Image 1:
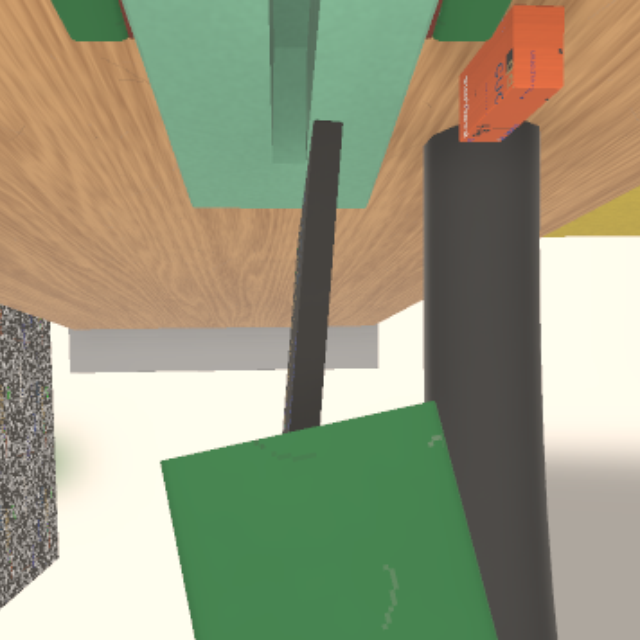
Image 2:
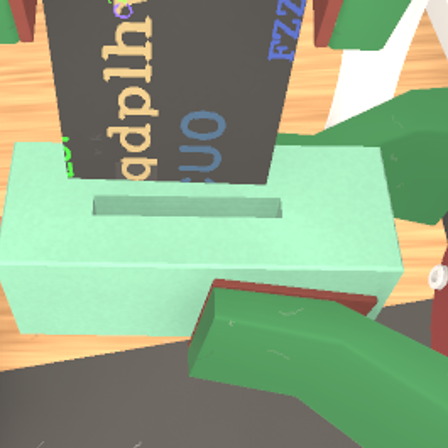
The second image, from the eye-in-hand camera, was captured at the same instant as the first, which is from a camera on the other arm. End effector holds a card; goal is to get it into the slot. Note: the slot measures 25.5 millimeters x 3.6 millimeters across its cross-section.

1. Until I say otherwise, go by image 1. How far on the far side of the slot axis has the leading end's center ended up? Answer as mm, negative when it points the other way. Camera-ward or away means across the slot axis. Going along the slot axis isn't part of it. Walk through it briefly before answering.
Image 1: leading end at (315, 192), slot at (291, 94)
Image 2: leading end at (167, 176), slot at (187, 206)
Let g be the gap along the axis, d the offset away from image 1's camera, and s the offset to the right in image 1
s ≈ 2.2 mm
In image 1 it looks 7.8 mm out along the axis: 0.86 g + 0.51 d - 0.01 s = 7.8
In image 2 it looks -2.7 mm across the axis (right is positive): -1.0 d + 0.09 s = -2.7
Solving: g = 7.4 mm, d = 2.9 mm
=> 2.9
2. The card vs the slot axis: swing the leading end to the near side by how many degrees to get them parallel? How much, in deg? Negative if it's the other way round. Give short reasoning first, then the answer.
If it were straight, the card would be seen about 67° from end-on
It's seen about 66° from end-on
Its rear end leans 67 - 66 = 1° to the near side, so its leading end points to the far side
=> 1
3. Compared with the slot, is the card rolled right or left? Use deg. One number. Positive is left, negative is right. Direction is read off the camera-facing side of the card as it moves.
-1
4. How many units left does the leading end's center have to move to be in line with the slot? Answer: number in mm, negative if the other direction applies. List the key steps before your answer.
Leading end at (315, 192), slot at (291, 94)
Gap along the axis ≈ 7.4 mm
Pushed straight in, it lands at (316, 112)
Its miss has a component of 25.4 px right
Scale that way ≈ 11.33 px/mm
Offset = 25.4 / 11.33 = 2.2 mm
=> 2.2
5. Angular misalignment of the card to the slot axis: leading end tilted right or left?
right
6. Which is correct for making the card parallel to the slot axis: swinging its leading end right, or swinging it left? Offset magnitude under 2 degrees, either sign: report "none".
left
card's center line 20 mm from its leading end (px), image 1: (298, 412)
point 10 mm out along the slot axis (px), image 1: (289, 208)
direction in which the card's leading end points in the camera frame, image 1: [0.08, -1.00, 0.05]
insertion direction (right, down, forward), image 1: [0.01, -1.00, 0.04]
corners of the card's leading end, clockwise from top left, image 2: (69, 167), (265, 174), (266, 186), (67, 179)
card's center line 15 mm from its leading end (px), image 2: (171, 53)
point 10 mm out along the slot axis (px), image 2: (191, 145)
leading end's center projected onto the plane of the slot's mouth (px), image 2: (165, 219)
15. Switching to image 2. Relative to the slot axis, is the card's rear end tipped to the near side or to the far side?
far side
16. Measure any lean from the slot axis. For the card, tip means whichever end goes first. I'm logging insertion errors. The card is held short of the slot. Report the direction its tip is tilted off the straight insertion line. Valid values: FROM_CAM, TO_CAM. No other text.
TO_CAM
